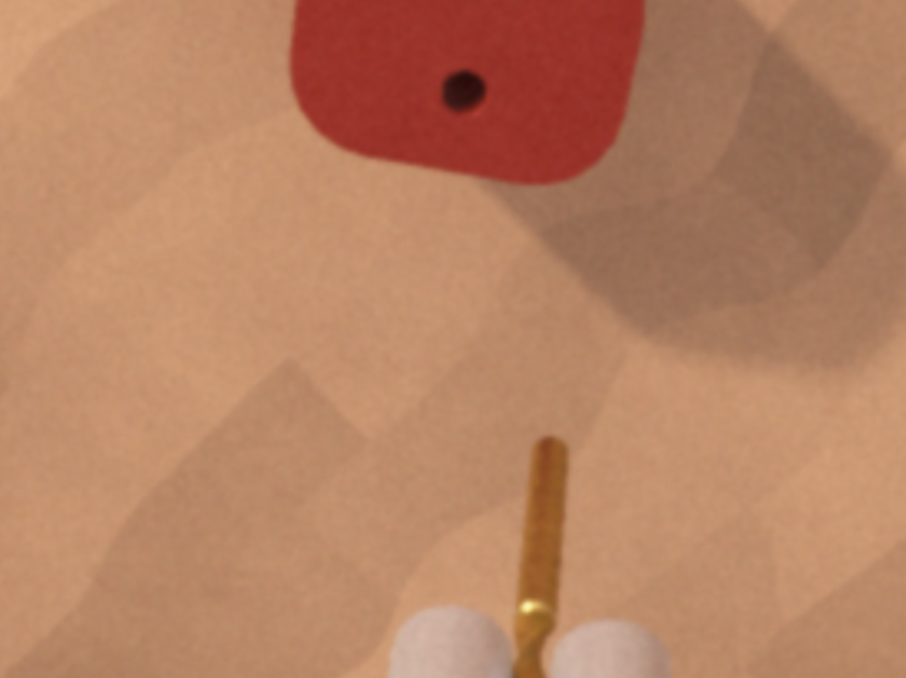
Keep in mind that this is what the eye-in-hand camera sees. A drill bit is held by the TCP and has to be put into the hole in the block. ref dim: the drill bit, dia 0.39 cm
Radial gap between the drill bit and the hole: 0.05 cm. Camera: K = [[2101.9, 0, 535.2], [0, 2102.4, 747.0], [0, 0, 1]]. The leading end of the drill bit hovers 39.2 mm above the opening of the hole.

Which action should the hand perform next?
Swing the drill bit's back end 3° to the right, pivoting on its leading end. Shift the drill bit 10 mm to the left and 21 mm nearer to the camera. Then guide it straight in.

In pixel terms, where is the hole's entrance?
(464, 93)

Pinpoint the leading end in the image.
(550, 451)

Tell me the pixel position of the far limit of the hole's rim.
(464, 115)

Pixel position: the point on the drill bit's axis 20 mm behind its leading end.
(540, 564)

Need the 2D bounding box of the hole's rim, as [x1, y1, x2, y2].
[442, 72, 487, 115]

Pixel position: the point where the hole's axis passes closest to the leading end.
(452, 259)

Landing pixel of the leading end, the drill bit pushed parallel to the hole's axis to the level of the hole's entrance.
(549, 270)

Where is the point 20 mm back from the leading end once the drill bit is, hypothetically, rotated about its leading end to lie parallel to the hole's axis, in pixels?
(551, 564)
